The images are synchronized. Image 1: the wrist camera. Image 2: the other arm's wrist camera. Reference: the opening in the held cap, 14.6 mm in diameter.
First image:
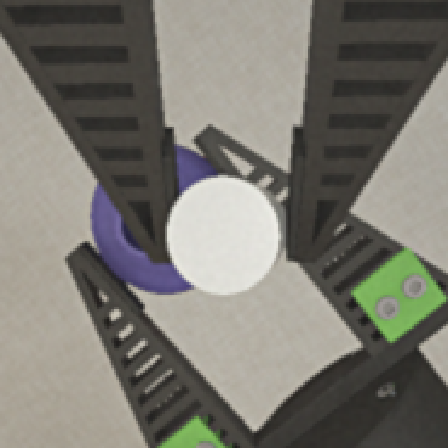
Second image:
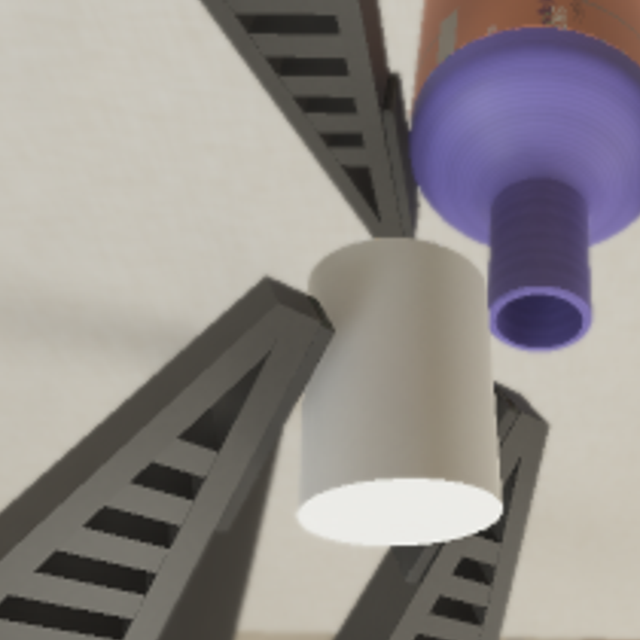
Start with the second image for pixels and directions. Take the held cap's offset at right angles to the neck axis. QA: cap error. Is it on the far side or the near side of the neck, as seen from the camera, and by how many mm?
Near side, 12 mm
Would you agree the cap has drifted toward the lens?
Yes
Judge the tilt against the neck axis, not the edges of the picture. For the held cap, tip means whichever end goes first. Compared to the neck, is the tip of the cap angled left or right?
Left.
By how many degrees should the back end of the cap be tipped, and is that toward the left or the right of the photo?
5.5°, toward the left.
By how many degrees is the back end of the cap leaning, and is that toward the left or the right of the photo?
5.5°, toward the right.
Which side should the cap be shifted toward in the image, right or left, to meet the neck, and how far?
Right, 16 mm
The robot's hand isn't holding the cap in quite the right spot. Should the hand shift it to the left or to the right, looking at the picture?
It should shift it to the right.
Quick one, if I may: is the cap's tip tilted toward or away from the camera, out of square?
Toward
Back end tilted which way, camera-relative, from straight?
Away from the camera.
